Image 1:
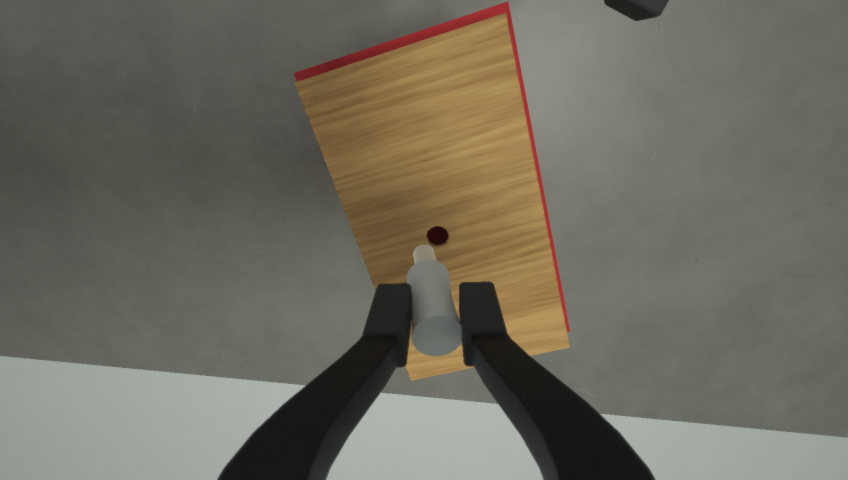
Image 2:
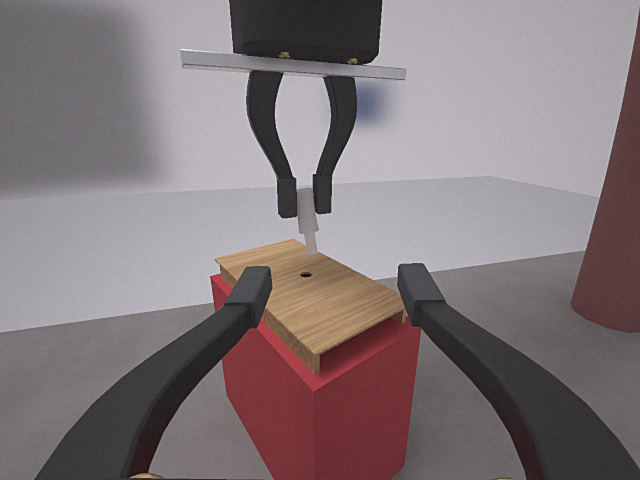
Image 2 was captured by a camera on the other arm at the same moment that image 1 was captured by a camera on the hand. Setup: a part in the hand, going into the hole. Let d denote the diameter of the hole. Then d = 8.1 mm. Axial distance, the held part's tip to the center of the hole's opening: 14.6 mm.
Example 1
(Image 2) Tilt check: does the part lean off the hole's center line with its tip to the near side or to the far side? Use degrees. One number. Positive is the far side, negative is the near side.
-2
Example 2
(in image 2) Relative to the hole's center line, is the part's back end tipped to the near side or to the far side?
far side
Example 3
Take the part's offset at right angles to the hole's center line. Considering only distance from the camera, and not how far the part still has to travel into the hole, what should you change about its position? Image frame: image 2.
Move it closer to the camera
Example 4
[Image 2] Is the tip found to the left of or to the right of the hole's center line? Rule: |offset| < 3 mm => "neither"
right
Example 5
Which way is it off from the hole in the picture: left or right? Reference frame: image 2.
Right
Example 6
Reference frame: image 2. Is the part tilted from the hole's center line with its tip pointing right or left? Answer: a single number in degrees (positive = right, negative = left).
8
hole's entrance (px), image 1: (437,236)
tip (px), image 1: (423,253)
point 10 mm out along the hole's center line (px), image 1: (437,247)
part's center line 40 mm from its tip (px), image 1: (437,332)
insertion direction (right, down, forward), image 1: [0.03, -0.40, 0.92]
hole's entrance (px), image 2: (306,274)
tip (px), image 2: (312,253)
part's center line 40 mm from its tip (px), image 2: (302,192)
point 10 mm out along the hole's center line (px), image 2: (305,260)
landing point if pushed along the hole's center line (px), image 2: (312,273)
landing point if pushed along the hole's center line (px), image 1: (425,236)
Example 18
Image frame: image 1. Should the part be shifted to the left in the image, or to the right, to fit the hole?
It should be shifted to the right.
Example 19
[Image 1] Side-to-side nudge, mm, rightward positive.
5 mm
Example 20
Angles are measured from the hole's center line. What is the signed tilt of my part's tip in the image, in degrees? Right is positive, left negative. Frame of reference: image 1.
-7°
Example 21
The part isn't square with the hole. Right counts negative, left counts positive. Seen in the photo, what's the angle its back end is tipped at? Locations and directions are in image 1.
-7°
